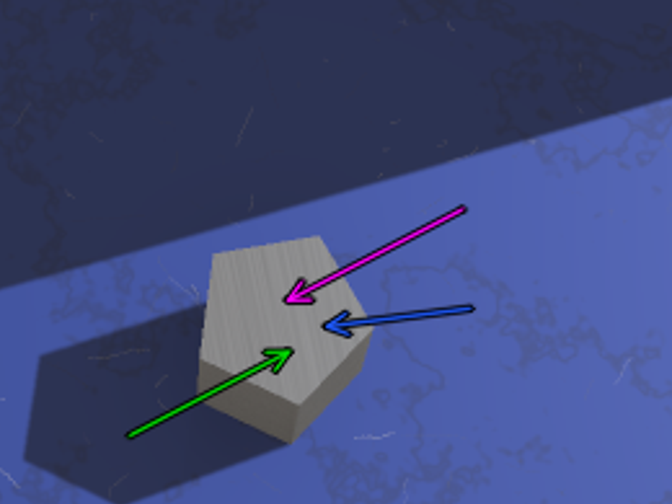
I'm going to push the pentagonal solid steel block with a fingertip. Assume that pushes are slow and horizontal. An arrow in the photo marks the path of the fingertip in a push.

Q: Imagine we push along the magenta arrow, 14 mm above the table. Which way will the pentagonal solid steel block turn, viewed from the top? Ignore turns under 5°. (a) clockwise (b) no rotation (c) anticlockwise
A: c
